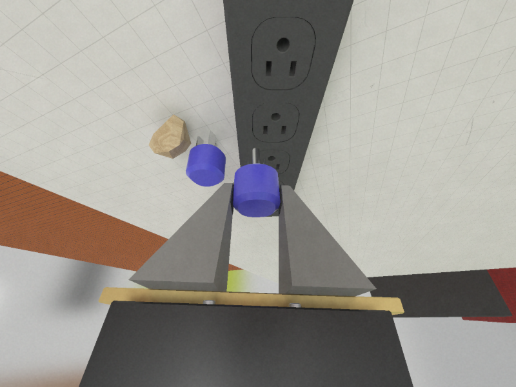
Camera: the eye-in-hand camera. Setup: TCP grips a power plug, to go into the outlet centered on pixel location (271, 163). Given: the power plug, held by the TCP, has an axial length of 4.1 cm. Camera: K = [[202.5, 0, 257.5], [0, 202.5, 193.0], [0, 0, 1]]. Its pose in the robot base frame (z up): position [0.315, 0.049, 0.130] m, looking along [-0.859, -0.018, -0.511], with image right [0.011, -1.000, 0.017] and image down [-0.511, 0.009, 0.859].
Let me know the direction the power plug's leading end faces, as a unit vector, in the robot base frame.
[-0.02, 0.00, -1.00]
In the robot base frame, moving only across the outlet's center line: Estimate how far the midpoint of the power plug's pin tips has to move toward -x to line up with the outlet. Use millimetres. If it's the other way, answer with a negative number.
+29
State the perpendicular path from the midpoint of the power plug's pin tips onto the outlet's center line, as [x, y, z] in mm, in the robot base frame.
[-28.8, -13.1, 0.0]
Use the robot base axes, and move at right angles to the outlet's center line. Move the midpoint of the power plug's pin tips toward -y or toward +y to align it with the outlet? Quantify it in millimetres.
-y, 13 mm
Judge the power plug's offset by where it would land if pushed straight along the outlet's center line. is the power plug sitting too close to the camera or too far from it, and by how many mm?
too close to the camera, 30 mm
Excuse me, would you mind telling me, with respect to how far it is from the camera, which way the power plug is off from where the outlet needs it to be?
Too near the camera
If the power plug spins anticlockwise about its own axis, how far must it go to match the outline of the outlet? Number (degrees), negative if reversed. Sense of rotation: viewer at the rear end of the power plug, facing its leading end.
+1
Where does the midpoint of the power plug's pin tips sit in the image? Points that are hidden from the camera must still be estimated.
[255, 155]
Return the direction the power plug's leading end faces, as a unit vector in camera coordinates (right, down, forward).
[-0.02, -0.85, 0.52]
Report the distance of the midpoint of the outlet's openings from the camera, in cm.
17.4 cm
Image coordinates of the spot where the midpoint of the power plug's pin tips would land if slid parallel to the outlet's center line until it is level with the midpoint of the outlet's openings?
[255, 138]
